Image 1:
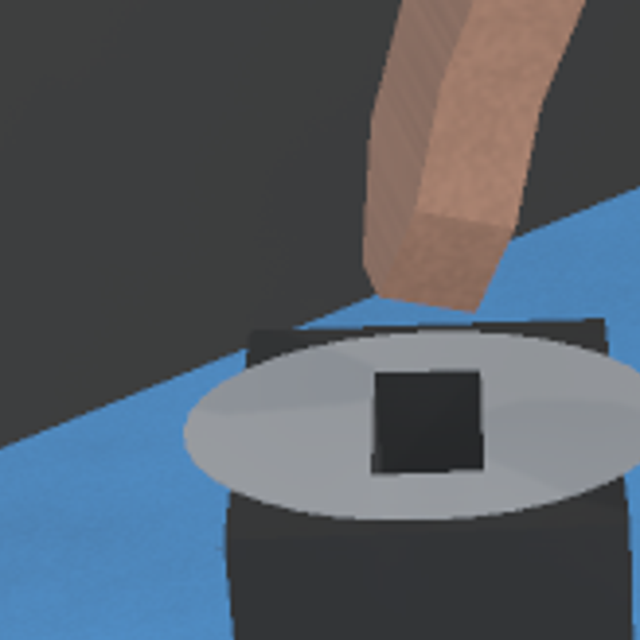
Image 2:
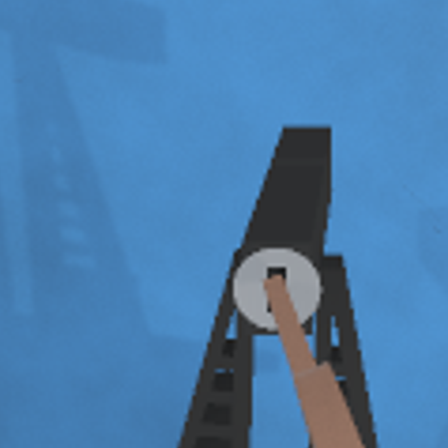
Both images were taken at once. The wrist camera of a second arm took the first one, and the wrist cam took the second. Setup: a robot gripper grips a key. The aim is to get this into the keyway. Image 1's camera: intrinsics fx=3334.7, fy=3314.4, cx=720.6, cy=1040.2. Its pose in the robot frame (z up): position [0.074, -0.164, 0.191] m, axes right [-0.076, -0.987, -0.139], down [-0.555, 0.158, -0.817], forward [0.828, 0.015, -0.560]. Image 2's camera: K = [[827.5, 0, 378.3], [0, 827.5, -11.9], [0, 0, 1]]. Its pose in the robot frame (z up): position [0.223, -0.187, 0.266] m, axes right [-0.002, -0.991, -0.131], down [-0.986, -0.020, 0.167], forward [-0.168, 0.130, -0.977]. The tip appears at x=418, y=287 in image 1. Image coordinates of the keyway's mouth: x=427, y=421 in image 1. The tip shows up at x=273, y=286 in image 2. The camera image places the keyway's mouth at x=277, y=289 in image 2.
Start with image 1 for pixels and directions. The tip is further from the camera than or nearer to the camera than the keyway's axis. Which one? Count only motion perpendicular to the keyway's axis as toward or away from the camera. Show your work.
Image 1: tip at x=418, y=287, keyway at x=427, y=421
Image 2: tip at x=273, y=286, keyway at x=277, y=289
Let g be the gap along the axis, d the offset away from image 1's camera, and s the offset to the right in image 1
s ≈ 0.0 mm
In image 1 it looks 3.6 mm out along the axis: 0.93 g + 0.38 d = 3.6
In image 2 it looks -0.2 mm out along the axis: 0.49 g - 0.84 d - 0.22 s = -0.2
Solving: g = 3.0 mm, d = 2.0 mm
So: Further
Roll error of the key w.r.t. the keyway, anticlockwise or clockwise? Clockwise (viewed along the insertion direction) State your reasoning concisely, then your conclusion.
Across its tip, its midline runs from x=370, y=279 to x=466, y=295
Matched to the keyway, that would run from x=369, y=274 to x=468, y=300
So it's rolled about 13° anticlockwise
So: Anticlockwise
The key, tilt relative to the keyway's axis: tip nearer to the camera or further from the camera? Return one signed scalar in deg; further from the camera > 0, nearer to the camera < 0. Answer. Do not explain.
+3
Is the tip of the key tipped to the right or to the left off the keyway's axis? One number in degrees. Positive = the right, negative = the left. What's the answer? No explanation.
-18
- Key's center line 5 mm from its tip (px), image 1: x=467, y=114
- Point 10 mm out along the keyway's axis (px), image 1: x=405, y=51
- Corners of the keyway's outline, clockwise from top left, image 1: x=374, y=373, x=480, y=369, x=484, y=472, x=370, y=477
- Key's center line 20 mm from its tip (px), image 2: x=304, y=373
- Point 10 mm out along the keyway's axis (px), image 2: x=268, y=326
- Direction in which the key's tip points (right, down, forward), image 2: [-0.31, -0.19, 0.93]
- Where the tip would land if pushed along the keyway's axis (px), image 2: x=276, y=276
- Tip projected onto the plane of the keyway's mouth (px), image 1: x=425, y=393
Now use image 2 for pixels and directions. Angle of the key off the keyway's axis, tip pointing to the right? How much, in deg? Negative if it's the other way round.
-18
